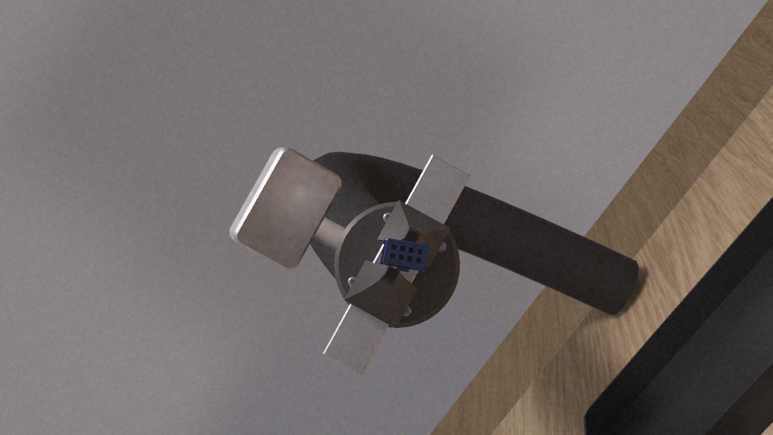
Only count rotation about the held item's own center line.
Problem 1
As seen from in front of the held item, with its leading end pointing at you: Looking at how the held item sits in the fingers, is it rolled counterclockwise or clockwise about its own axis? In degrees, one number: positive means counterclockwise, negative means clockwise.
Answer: 19

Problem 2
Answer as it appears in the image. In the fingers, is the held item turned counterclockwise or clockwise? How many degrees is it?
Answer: Counterclockwise, 19°

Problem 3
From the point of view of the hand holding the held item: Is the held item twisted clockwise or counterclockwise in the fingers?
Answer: Clockwise

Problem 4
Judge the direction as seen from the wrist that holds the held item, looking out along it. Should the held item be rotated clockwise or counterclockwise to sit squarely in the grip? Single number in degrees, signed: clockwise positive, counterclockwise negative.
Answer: -19
